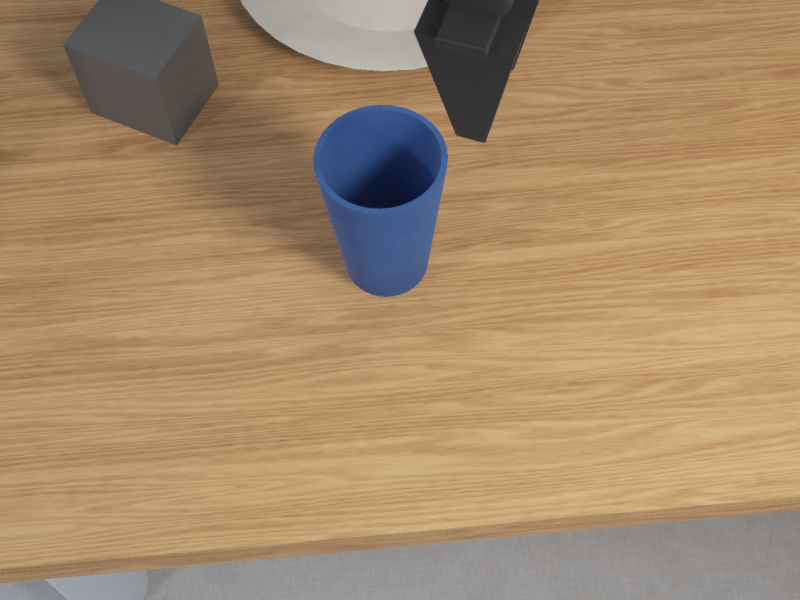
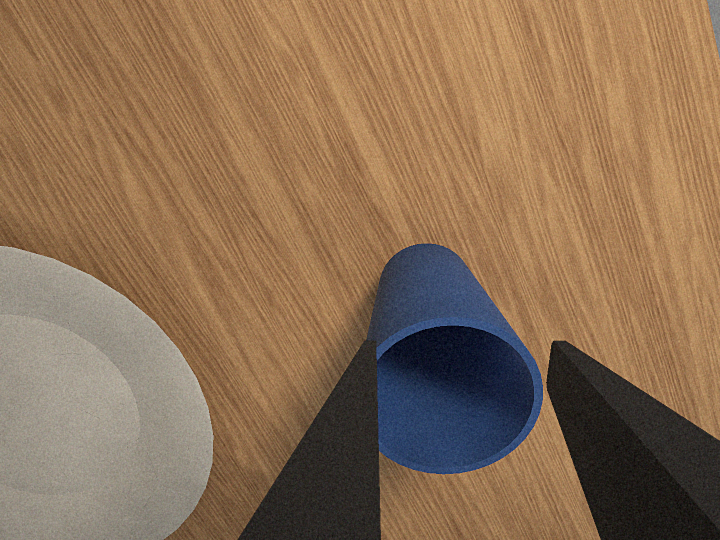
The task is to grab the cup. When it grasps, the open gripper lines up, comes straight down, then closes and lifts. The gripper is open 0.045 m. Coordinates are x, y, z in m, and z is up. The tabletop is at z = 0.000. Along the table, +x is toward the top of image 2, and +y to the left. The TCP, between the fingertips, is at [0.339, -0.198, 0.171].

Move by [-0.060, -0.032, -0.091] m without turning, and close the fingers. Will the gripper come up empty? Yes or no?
No
